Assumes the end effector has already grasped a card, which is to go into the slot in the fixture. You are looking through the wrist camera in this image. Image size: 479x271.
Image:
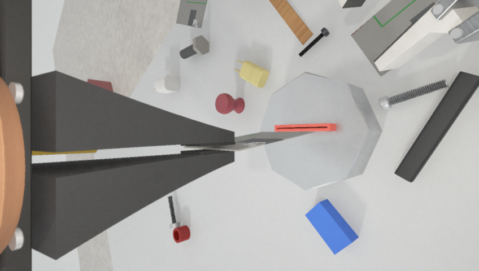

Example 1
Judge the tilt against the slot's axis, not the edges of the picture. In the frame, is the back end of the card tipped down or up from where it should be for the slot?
down
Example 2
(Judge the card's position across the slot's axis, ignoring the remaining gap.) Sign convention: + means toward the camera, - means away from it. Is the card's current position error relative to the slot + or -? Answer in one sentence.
The error is +.
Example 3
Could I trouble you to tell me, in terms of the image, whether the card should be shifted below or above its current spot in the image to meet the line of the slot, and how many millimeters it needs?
Above, 4.3 mm
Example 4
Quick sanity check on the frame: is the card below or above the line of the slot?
Below
